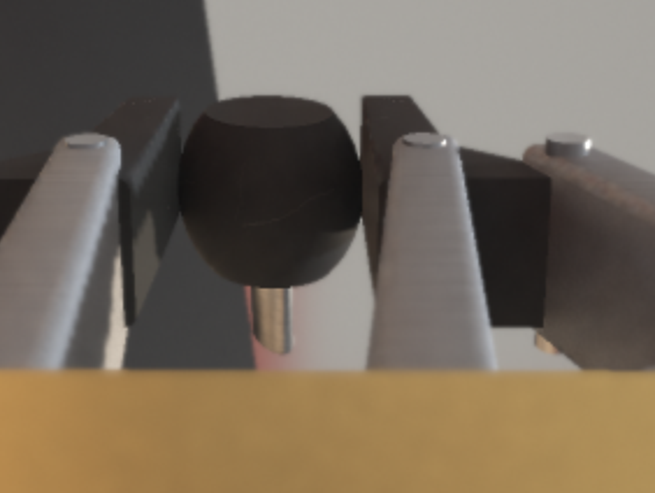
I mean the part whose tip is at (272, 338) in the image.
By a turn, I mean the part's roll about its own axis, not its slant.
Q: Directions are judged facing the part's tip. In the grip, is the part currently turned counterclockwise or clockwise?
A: Clockwise
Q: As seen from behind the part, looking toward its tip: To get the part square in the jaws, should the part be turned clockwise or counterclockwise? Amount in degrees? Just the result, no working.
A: Clockwise, 24°
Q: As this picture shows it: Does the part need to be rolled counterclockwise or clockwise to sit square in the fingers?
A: Clockwise
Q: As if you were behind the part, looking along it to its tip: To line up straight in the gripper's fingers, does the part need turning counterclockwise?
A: No
